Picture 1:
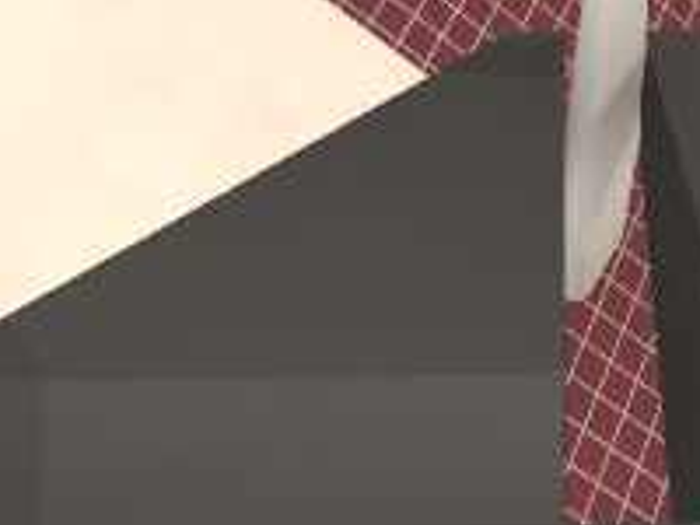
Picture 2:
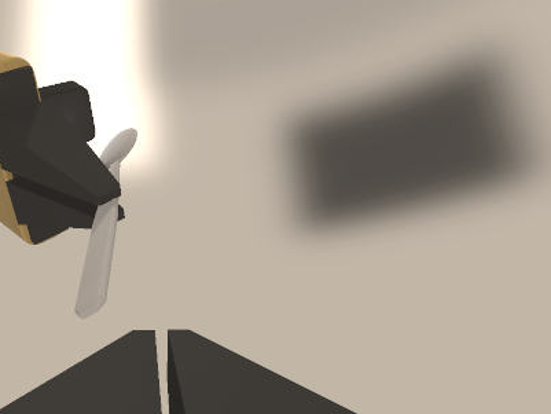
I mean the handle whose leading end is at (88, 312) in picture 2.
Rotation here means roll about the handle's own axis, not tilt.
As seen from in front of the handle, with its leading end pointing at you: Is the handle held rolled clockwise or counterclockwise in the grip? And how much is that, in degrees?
counterclockwise, 31°
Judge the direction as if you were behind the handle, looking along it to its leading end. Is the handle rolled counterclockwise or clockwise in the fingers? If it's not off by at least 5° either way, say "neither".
clockwise
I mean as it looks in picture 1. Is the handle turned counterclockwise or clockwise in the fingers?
clockwise
